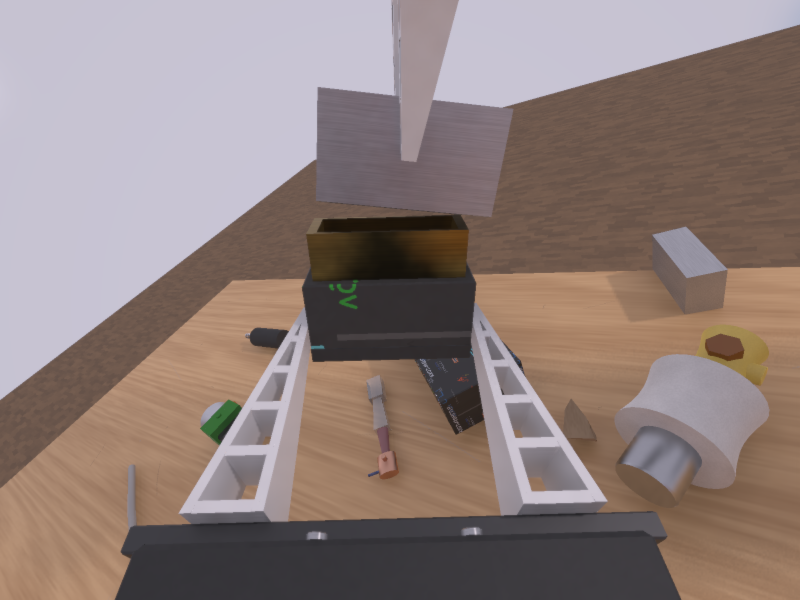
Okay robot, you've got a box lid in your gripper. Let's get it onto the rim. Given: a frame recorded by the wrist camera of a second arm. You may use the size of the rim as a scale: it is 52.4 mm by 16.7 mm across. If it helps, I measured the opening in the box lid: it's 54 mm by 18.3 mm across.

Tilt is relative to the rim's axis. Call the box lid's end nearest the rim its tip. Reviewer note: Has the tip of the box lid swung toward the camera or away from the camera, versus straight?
The tip has swung 4° toward the camera.
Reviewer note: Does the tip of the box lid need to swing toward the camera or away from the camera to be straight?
The tip needs to swing 4° away from the camera.
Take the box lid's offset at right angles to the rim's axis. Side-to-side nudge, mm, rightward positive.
-6 mm
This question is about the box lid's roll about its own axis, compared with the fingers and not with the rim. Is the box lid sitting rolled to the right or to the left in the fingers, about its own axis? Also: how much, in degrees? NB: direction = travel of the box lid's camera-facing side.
Left, 1 degree
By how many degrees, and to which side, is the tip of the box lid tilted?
7° to the left
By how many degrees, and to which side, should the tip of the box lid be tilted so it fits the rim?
7° to the right
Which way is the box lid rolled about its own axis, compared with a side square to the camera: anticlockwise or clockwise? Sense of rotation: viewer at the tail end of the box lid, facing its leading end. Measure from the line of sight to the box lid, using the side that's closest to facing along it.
Anticlockwise
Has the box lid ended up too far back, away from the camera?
Yes
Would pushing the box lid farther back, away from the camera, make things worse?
Yes
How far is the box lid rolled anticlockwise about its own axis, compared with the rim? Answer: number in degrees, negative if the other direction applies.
1
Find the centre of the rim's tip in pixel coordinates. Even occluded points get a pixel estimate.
[387, 223]
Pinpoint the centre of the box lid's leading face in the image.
[403, 203]
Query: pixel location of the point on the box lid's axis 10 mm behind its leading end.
[406, 173]
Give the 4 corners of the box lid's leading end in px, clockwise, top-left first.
[324, 190], [476, 204], [491, 217], [316, 201]
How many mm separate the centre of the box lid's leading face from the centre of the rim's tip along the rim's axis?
4 mm
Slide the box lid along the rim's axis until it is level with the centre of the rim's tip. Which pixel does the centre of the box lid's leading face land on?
[403, 215]
